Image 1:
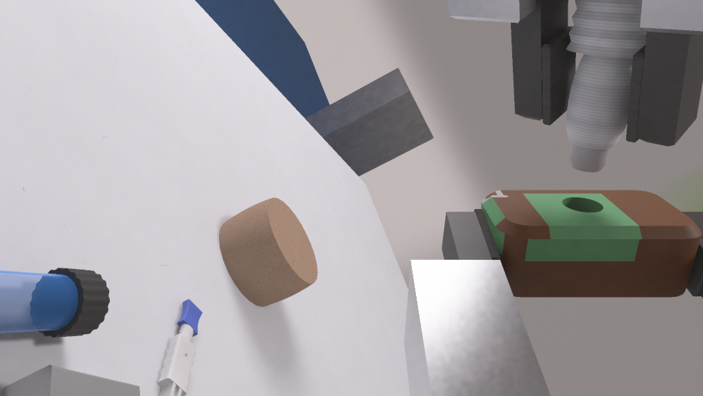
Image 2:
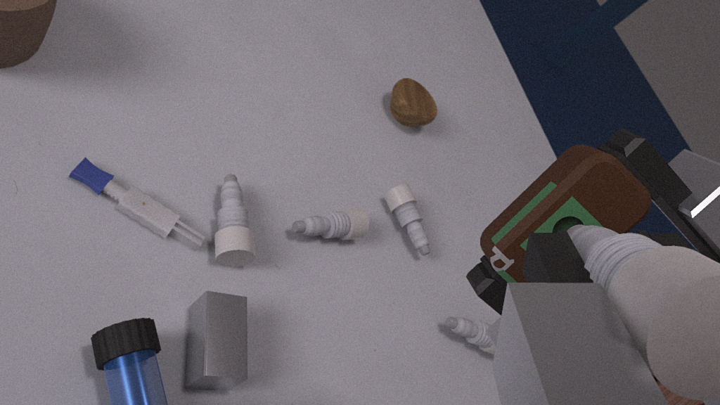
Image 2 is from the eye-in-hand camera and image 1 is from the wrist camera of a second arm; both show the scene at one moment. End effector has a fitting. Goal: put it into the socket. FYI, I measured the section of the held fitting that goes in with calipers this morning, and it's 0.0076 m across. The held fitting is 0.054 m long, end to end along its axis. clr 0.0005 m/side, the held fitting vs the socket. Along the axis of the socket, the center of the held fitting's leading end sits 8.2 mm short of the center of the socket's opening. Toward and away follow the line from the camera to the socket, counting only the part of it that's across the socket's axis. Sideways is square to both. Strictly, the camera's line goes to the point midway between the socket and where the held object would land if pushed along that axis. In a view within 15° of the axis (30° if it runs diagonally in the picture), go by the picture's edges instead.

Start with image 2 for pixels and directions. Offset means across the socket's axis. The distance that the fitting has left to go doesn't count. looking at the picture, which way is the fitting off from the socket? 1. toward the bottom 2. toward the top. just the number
2
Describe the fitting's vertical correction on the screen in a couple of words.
Move it down
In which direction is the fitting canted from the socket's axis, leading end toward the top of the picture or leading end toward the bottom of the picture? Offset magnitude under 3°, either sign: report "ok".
ok
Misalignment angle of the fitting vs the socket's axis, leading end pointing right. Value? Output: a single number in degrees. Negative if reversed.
-1
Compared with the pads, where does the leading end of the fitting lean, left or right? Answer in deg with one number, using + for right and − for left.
-1
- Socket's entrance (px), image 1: [582, 204]
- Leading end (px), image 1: [585, 167]
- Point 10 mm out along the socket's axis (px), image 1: [590, 162]
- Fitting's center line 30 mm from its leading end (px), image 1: [616, 26]
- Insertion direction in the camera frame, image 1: [0.00, 0.92, 0.38]
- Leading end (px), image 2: [576, 237]
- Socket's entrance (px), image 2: [568, 231]
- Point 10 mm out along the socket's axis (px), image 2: [583, 244]
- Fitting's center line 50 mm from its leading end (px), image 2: [701, 329]
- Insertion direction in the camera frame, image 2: [0.02, -0.24, 0.97]
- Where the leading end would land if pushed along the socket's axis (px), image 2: [564, 227]
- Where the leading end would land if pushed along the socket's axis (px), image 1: [579, 201]
